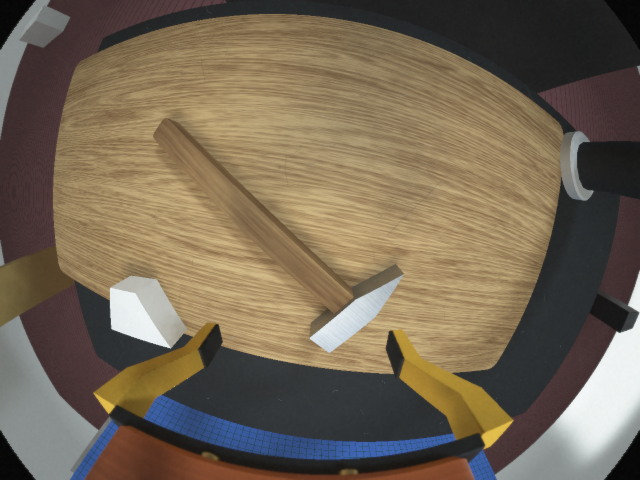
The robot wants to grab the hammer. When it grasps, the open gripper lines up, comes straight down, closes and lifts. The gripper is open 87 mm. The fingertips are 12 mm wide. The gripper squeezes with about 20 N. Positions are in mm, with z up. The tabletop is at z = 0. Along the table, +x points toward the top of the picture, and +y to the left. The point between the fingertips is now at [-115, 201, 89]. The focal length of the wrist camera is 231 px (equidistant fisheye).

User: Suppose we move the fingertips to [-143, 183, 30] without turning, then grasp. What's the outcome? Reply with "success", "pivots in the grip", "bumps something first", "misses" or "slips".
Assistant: misses
